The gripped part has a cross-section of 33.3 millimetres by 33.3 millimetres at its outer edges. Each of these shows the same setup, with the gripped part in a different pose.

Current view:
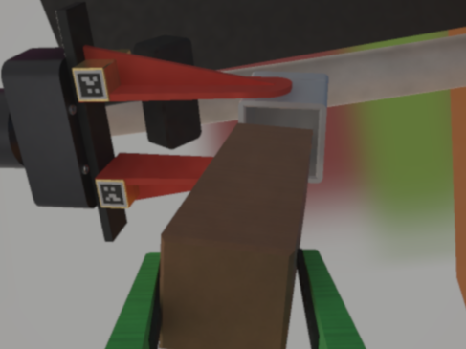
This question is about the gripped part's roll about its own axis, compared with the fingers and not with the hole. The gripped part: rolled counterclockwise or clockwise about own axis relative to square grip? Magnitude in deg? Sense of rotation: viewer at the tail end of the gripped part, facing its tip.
Clockwise, 4°

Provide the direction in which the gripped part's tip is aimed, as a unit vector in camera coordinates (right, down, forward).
[0.17, -0.31, 0.94]

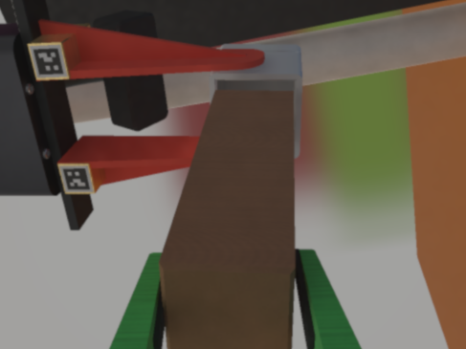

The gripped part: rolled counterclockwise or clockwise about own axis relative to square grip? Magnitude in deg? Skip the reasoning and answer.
0°

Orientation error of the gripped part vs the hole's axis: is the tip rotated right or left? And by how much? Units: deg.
0°

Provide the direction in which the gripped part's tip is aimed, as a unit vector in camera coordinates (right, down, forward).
[0.09, -0.47, 0.88]

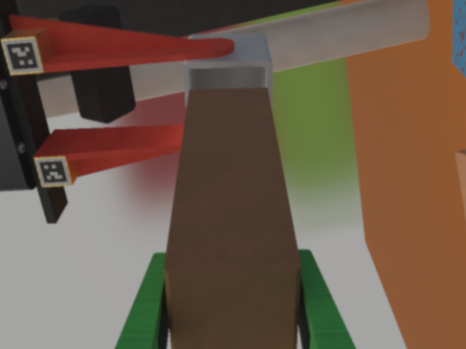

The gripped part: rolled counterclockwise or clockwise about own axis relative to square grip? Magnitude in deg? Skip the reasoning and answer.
0°

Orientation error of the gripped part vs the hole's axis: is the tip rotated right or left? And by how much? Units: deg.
0°

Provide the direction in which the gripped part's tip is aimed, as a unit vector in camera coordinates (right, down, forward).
[-0.01, -0.48, 0.88]

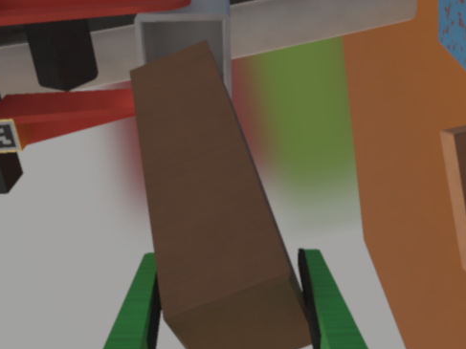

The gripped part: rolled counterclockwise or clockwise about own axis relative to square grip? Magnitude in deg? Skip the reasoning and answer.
Counterclockwise, 18°

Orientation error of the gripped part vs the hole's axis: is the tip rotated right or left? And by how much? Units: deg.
Left, 13°

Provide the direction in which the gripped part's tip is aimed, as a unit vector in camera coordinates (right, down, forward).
[-0.20, -0.63, 0.75]

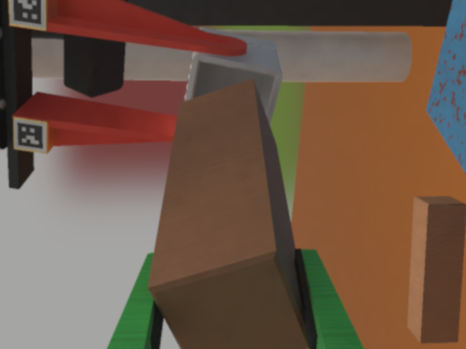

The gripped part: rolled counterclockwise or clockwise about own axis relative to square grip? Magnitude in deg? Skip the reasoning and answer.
Counterclockwise, 18°

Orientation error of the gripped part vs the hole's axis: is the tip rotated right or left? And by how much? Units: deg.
0°

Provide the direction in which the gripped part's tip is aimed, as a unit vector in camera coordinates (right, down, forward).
[-0.01, -0.48, 0.88]

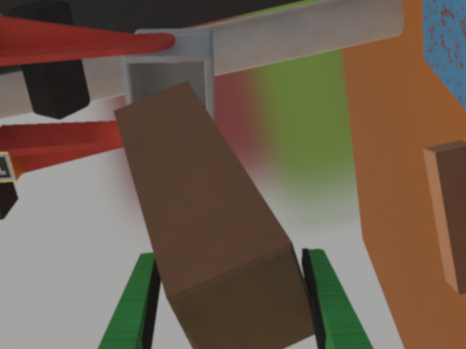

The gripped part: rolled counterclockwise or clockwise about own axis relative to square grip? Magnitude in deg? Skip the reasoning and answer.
Counterclockwise, 17°

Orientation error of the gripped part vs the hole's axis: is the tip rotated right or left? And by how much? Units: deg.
Left, 15°

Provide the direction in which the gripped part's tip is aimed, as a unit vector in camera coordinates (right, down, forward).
[-0.28, -0.46, 0.85]

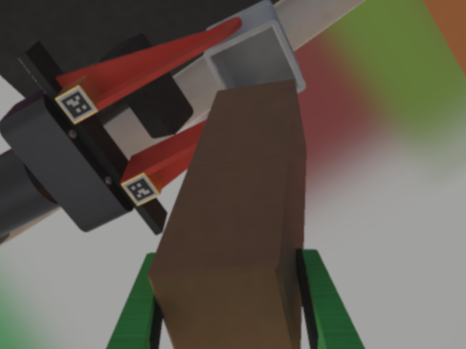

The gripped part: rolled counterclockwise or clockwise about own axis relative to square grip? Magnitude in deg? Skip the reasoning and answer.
Counterclockwise, 11°

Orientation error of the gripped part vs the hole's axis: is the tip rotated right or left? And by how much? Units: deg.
Right, 8°

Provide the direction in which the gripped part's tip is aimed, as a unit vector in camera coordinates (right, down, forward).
[0.12, -0.50, 0.86]

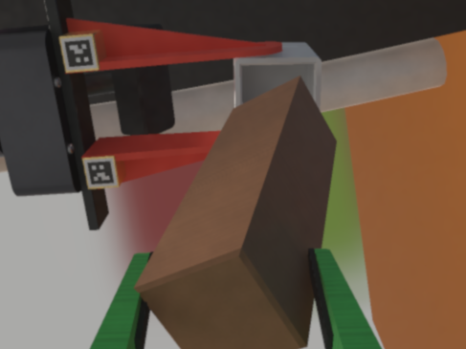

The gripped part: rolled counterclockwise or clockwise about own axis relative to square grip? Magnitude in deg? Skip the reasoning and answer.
Counterclockwise, 30°

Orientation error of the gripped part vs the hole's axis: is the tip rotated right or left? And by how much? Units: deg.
Right, 15°

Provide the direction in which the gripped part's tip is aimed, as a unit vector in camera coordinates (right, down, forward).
[0.21, -0.47, 0.85]
